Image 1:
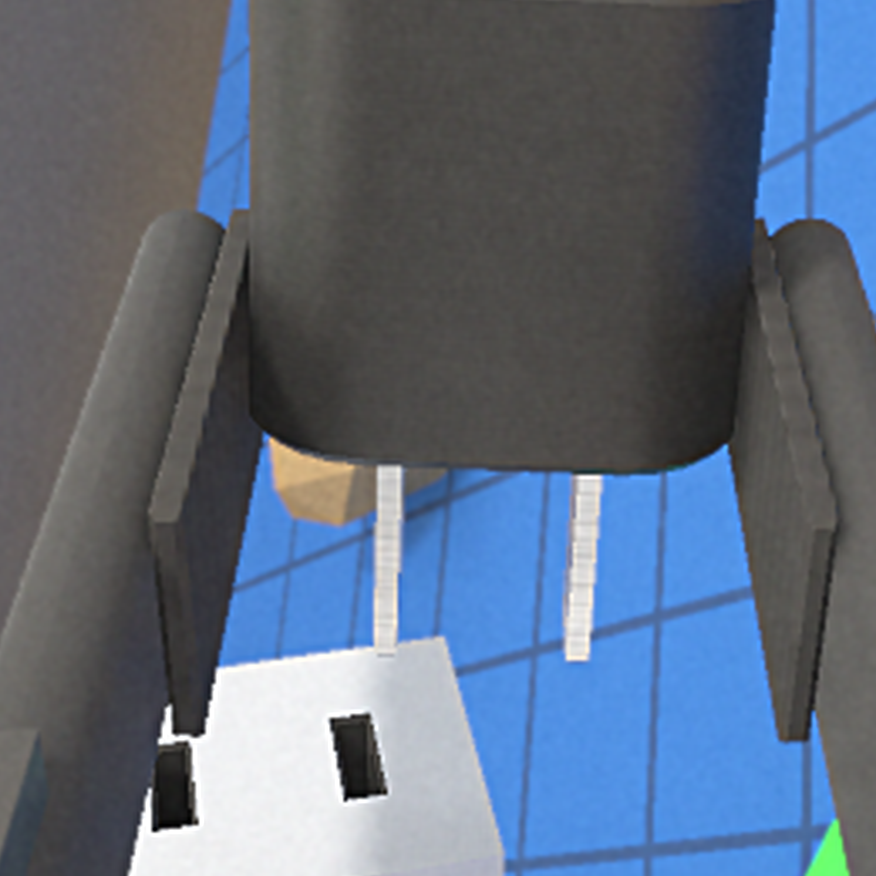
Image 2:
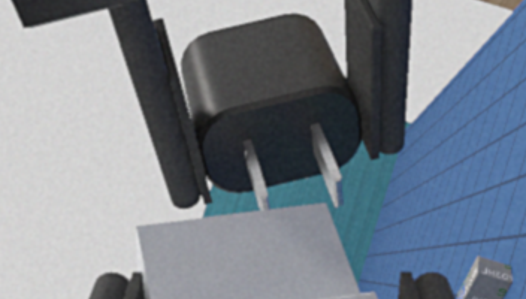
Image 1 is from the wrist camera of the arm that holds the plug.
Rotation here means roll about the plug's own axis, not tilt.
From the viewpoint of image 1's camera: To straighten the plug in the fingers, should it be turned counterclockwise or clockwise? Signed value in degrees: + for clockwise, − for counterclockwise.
0
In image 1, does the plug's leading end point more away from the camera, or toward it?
away
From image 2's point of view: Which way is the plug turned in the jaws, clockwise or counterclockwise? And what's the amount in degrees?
0 deg
